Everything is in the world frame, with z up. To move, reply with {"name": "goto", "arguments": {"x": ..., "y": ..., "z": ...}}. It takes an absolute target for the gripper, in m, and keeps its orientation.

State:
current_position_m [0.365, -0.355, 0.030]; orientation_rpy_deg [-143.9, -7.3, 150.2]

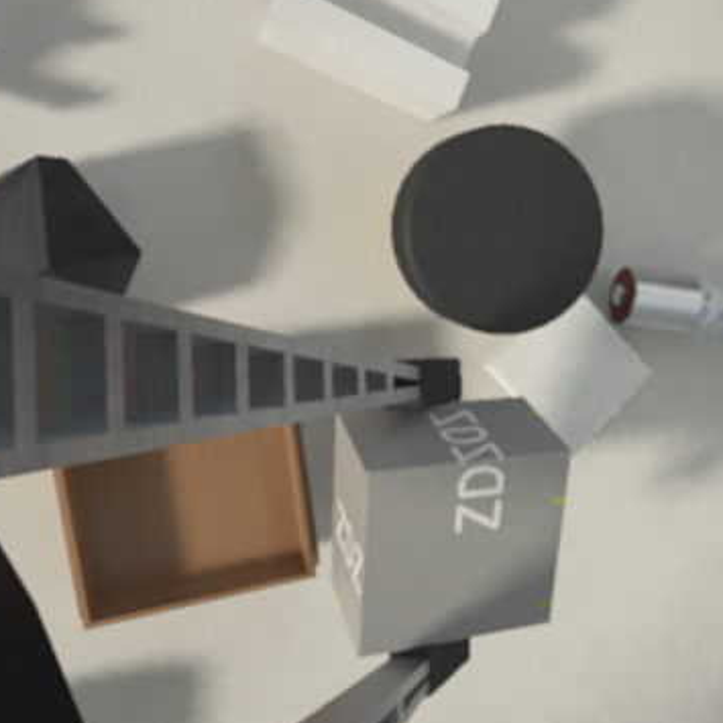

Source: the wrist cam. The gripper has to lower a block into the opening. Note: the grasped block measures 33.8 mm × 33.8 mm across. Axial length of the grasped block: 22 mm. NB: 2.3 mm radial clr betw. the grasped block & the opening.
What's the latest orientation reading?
[-143.9, -7.3, 150.2]

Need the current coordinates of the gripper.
[0.365, -0.355, 0.030]
